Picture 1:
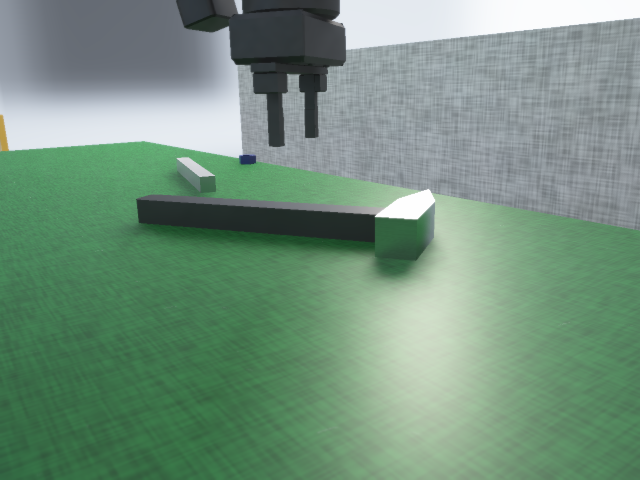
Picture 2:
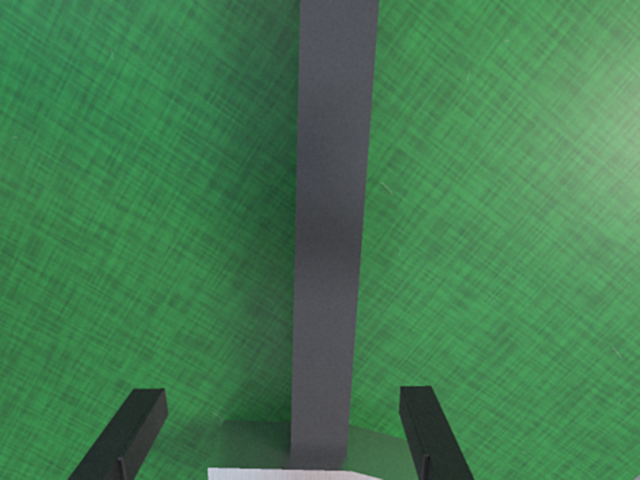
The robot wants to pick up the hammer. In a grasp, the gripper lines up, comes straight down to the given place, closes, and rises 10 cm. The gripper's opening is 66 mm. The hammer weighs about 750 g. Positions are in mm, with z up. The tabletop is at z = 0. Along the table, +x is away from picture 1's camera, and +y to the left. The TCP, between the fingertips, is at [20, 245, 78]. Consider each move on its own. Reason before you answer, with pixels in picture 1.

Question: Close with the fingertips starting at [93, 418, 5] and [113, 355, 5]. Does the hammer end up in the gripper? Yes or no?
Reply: Open fingertips: [121, 215] and [191, 210]
Their height above the table: 5 mm
Way in: clear.
The fingers overlap it by 18 mm from their tips.
They meet a corner or a slope.
That's too steep for friction to hold.
Answer: No

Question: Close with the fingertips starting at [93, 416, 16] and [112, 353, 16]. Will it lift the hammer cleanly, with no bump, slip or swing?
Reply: Open fingertips: [121, 204] and [192, 199]
Their height above the table: 16 mm
Way in: clear.
The fingers overlap it by 7 mm from their tips.
They meet a corner or a slope.
That's too steep for friction to hold.
Answer: No
